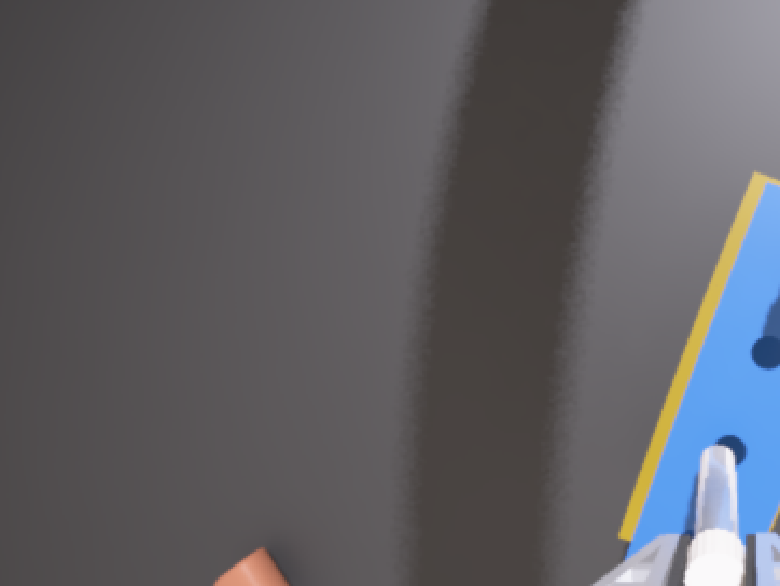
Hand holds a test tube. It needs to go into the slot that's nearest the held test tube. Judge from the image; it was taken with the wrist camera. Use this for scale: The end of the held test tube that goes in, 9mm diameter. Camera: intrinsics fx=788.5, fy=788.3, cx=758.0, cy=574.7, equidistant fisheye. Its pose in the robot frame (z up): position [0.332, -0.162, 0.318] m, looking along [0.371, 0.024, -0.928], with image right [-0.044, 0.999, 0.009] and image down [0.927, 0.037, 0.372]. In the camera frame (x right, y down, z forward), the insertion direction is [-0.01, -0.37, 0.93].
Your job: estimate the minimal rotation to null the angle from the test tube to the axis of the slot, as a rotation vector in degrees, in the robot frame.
[2, -4, 0]
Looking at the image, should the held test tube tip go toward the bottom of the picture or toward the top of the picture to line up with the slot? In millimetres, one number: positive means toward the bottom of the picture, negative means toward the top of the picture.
+0.7
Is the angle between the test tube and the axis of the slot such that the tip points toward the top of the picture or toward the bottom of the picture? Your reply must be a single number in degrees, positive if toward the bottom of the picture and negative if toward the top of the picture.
-4
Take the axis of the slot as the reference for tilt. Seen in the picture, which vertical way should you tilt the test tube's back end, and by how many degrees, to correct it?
Up, 4°
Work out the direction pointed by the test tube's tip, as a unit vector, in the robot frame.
[-0.06, -0.04, -1.00]
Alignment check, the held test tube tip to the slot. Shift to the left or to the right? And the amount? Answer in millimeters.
Right, 2.8 mm
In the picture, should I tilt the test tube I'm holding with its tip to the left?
No
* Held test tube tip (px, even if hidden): (717, 460)
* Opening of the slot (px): (729, 451)
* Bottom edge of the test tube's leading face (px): (717, 475)
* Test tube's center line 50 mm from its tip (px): (716, 532)
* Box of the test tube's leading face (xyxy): [702, 445, 732, 475]
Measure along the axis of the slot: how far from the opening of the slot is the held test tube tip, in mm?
Unclear from nearly end-on: about 0 to 22 mm. A side view would help.
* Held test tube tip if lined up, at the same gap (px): (728, 462)
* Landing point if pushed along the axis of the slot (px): (719, 449)
